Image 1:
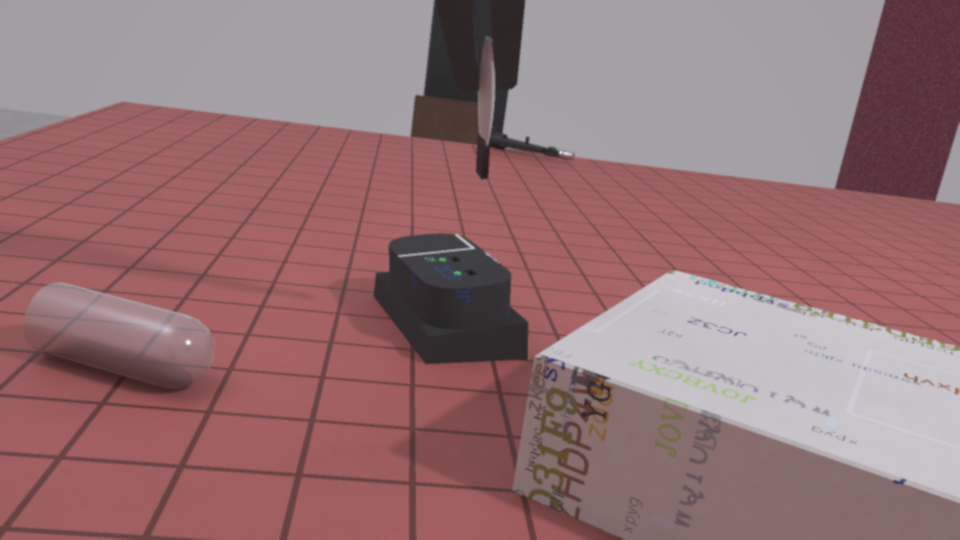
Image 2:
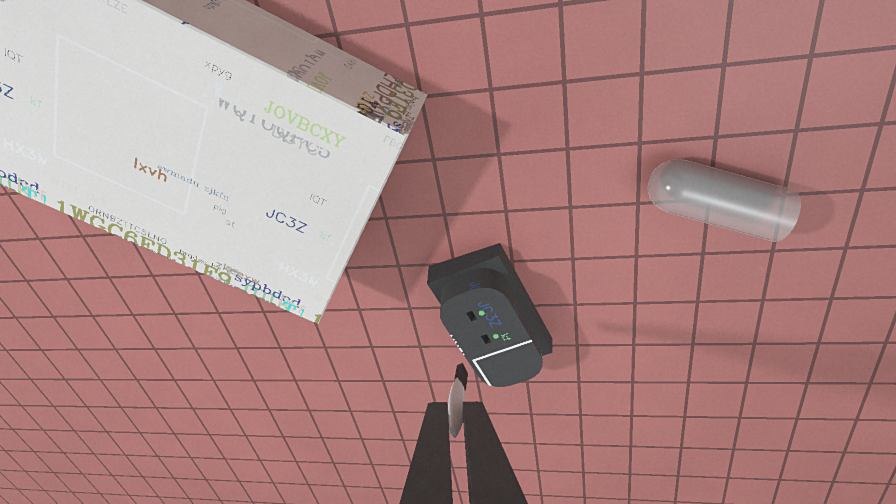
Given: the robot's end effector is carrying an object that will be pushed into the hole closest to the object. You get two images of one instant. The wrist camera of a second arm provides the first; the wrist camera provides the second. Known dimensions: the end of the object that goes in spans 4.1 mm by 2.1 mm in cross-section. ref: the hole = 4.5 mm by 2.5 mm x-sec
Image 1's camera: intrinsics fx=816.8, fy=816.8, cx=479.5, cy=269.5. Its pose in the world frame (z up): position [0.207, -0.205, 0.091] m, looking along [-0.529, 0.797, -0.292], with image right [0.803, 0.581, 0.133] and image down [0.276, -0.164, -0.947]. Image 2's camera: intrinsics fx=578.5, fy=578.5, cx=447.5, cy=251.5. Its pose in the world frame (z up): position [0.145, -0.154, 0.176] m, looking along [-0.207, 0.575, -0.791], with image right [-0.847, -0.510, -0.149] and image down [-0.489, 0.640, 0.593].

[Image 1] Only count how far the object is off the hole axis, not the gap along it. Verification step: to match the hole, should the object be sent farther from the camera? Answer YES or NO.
YES
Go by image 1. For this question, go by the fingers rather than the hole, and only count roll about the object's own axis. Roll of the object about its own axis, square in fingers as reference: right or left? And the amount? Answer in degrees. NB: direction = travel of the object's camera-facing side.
right, 26°
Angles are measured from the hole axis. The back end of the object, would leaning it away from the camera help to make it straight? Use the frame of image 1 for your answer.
Yes
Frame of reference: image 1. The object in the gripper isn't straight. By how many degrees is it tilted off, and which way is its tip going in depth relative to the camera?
21°, tip away from the camera
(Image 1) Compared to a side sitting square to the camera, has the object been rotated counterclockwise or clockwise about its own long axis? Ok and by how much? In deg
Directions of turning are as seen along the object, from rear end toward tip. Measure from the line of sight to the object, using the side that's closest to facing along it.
Unclear from this view: probably between 13° counterclockwise and 45° counterclockwise. I'd look again from closer, or from another side.
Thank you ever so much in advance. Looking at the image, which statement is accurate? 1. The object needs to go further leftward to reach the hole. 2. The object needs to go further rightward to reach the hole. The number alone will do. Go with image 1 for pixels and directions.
1
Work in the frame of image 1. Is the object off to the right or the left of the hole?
It's off to the right.
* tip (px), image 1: (482, 175)
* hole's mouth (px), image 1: (470, 272)
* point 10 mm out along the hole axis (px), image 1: (471, 239)
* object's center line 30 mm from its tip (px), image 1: (487, 73)
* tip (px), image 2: (462, 368)
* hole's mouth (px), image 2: (471, 316)
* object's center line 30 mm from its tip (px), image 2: (455, 414)
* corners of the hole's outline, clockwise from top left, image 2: (465, 312), (471, 310), (477, 319), (471, 321)
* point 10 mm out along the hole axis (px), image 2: (471, 334)
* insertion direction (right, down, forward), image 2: [0.04, -0.55, 0.83]
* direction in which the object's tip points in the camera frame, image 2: [0.09, -0.22, 0.97]
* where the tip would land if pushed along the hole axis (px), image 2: (464, 311)
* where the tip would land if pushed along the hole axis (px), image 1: (479, 275)
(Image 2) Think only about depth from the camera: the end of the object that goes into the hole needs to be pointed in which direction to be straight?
Toward the camera
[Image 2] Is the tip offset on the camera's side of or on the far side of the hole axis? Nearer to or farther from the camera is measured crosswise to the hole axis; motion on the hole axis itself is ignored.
camera's side
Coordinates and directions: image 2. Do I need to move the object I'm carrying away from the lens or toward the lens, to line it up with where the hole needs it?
I need to move it away from the lens.
